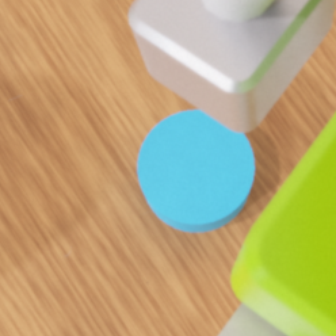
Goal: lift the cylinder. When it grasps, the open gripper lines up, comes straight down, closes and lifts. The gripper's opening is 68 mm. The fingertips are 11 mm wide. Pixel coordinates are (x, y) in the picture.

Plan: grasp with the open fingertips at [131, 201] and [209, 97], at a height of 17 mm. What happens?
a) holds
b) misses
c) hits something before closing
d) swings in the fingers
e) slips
e
